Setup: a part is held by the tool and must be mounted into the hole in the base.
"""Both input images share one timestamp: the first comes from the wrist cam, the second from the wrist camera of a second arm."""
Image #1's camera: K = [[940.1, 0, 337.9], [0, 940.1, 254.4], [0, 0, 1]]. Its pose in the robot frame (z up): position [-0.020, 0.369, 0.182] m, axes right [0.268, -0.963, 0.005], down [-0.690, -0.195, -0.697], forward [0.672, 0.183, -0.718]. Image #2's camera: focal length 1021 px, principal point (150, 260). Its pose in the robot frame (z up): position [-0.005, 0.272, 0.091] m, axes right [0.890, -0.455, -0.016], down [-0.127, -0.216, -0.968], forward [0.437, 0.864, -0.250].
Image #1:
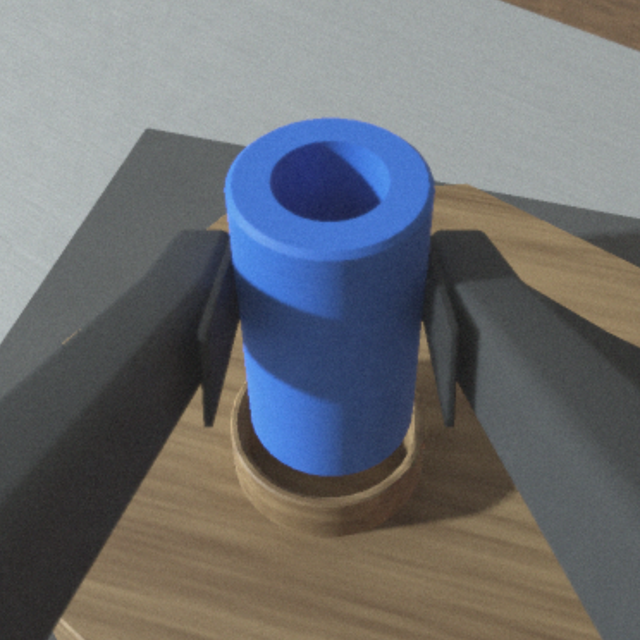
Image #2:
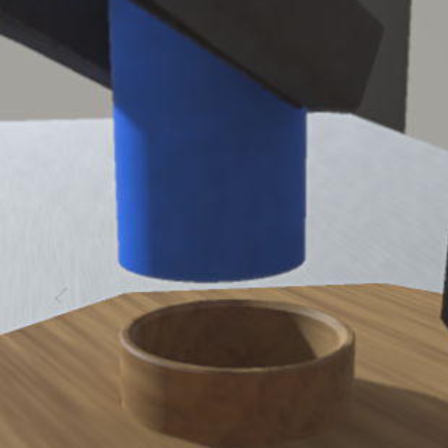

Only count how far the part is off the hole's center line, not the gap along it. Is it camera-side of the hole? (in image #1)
Yes.

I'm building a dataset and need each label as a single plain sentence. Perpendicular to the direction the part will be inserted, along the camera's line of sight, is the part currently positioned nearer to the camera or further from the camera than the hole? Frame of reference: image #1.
It is positioned nearer to the camera.
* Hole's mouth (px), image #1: (328, 417)
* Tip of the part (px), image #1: (331, 404)
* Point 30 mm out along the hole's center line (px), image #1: (328, 306)
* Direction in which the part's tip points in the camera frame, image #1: [0.00, 0.69, 0.73]
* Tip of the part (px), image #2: (211, 257)
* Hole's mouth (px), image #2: (236, 330)
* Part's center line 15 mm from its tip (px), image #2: (209, 152)
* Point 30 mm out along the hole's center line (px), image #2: (237, 129)
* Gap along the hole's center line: 12.5 mm
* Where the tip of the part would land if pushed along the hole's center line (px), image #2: (211, 340)
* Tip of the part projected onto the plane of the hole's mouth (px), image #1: (331, 446)
